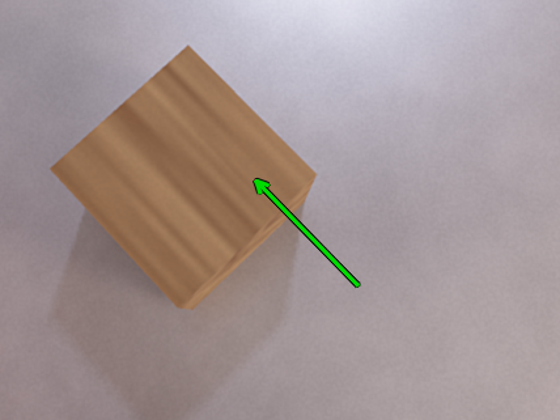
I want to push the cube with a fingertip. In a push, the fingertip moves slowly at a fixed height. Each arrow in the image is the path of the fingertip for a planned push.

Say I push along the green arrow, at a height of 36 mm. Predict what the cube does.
It slides, and turns counterclockwise by about 20° (seen from above).
